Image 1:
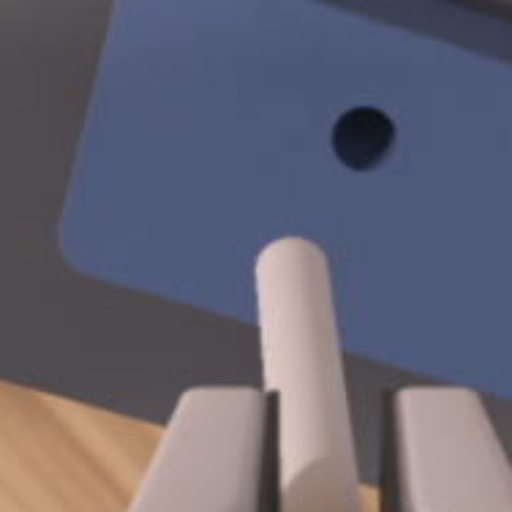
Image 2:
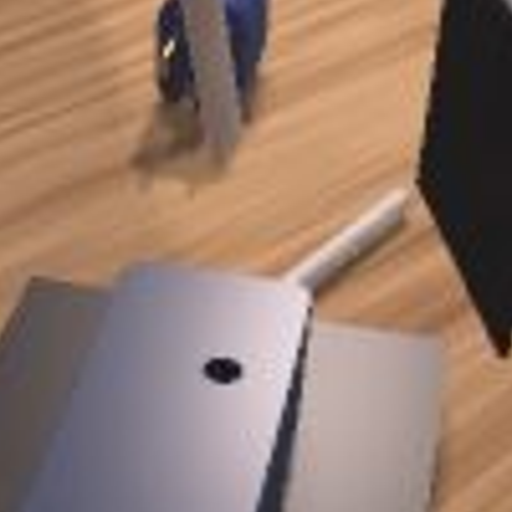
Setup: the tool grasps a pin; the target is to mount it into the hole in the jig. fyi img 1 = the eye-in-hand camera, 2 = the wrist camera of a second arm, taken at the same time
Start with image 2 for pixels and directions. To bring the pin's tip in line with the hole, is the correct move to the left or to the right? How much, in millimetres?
Right, 2.5 mm

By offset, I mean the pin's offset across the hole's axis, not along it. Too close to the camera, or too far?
Too far.

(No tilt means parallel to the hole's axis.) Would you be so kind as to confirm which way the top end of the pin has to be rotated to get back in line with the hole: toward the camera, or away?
Away

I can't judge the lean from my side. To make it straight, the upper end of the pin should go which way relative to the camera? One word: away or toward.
away
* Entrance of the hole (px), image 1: (364, 139)
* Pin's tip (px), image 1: (291, 269)
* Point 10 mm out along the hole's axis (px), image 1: (365, 161)
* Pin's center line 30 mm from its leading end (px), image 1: (312, 454)
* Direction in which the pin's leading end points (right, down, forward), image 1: [-0.08, -0.62, 0.78]
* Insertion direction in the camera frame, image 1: [0.00, -0.46, 0.89]
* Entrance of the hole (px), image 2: (222, 370)
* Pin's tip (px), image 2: (225, 140)
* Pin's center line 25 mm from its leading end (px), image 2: (204, 17)
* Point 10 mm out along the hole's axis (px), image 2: (226, 326)
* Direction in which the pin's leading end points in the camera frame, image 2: [0.23, 0.81, 0.54]
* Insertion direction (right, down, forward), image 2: [0.03, 0.87, 0.49]
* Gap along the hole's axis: 44.3 mm
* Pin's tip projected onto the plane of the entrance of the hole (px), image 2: (211, 346)
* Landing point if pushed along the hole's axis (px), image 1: (300, 151)
